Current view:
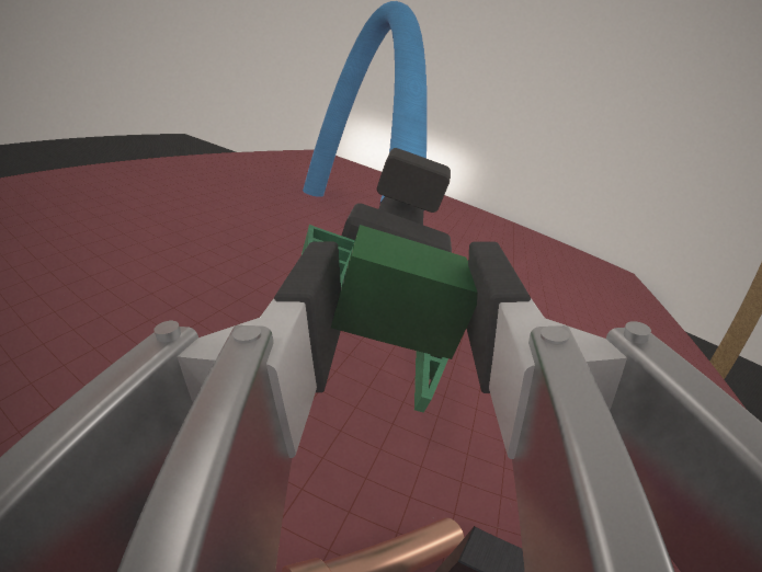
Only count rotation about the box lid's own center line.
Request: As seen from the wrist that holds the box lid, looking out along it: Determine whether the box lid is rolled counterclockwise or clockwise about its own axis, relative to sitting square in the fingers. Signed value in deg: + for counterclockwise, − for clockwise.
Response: -18
